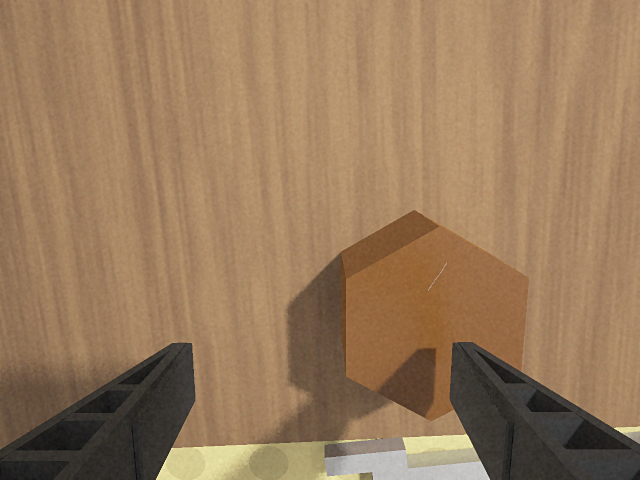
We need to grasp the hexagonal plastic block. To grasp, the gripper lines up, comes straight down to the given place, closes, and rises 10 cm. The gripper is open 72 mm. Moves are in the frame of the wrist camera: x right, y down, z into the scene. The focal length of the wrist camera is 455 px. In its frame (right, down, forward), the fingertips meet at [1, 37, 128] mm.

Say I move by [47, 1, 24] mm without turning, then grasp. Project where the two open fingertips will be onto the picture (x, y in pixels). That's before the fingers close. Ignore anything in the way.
[356, 354] and [571, 353]

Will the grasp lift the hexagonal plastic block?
No.

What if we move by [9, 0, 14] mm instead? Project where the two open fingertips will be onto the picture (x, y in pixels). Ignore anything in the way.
[234, 358] and [465, 358]

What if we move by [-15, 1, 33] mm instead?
[177, 346] and [381, 346]

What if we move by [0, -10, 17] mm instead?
[208, 326] and [435, 325]

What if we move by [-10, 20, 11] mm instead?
[170, 426] and [406, 425]

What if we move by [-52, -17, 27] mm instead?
[64, 298] and [275, 298]

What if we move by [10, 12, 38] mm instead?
[250, 373] and [447, 373]
